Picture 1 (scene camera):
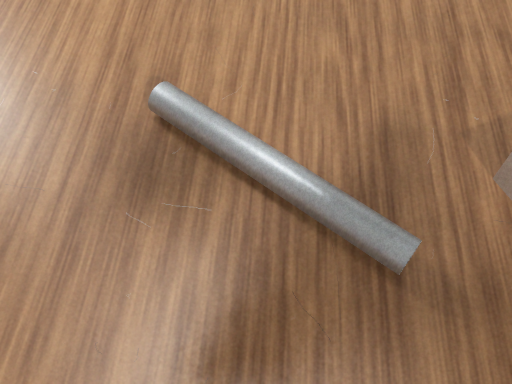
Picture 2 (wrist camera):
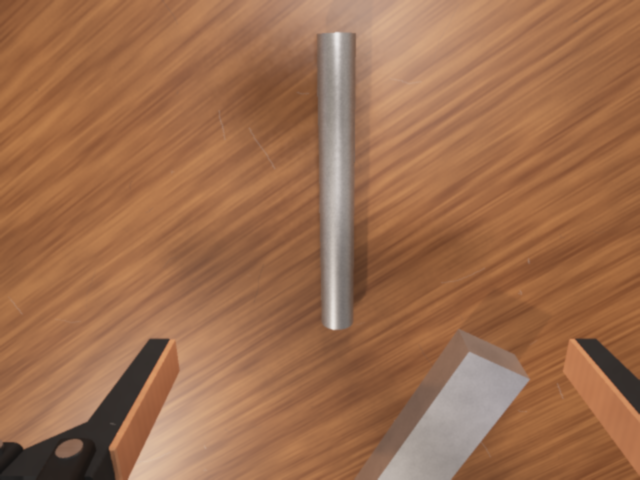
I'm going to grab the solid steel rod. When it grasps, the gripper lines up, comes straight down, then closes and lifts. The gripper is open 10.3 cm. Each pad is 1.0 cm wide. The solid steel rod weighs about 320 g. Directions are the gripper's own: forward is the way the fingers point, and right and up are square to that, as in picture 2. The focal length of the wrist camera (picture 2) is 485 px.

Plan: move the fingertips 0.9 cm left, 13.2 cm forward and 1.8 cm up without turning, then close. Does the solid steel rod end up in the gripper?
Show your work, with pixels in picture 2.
Open fingertips: (232, 175) and (434, 174)
Their height above the table: 1.5 cm
Way in: clear.
The fingers overlap it by 0.3 cm from their tips.
They meet a corner or a slope.
That's too steep for friction to hold.
Answer: No.

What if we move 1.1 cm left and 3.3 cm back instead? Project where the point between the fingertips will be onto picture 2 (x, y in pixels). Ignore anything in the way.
(325, 447)

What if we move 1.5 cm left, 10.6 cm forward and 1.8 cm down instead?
(322, 260)

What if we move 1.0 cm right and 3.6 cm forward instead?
(390, 293)

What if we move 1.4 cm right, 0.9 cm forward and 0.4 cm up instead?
(416, 326)

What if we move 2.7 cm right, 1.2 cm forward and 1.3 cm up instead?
(464, 288)

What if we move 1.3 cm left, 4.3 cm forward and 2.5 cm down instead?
(325, 346)

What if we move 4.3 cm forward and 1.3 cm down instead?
(360, 318)

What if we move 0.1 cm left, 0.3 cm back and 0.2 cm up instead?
(366, 355)
